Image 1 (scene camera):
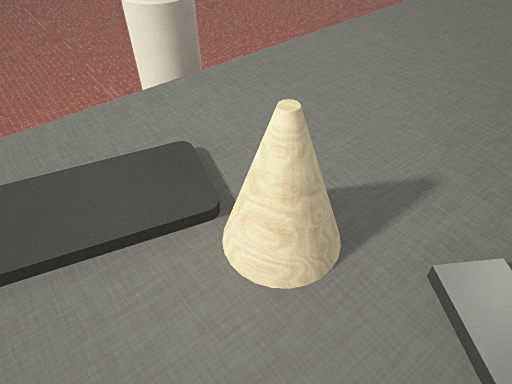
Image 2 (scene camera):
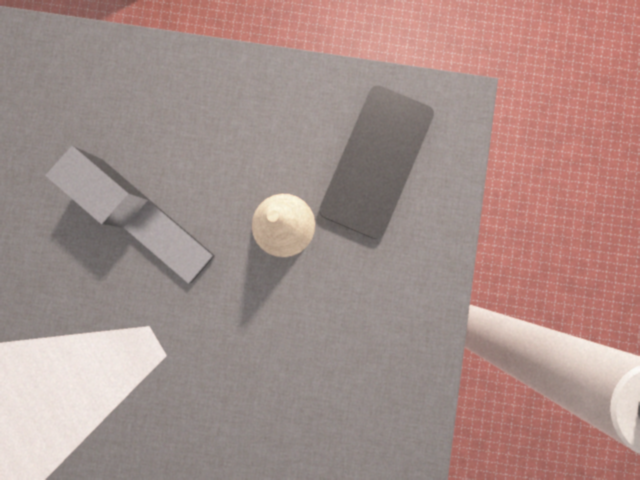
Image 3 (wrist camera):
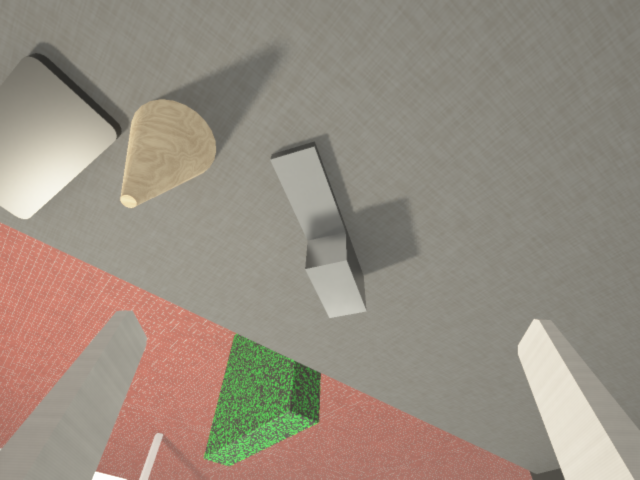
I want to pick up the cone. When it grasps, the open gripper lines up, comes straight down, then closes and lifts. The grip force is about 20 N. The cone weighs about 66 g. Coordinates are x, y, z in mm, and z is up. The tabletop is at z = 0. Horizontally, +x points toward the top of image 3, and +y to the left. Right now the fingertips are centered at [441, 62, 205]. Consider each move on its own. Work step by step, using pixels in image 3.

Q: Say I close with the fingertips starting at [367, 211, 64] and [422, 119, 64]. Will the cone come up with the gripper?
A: Open fingertips: [121, 220] and [238, 151]
Their height above the table: 64 mm
Way in: clear.
The fingers overlap it by 16 mm from their tips.
They only catch its edge, so the first finger pushes it aside.
Answer: No.

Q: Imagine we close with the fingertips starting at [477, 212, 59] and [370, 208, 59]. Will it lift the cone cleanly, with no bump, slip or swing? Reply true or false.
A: Open fingertips: [49, 47] and [126, 212]
Their height above the table: 59 mm
Way in: clear.
Between the pads: nothing. They close 2 mm to the side of it.
Answer: false
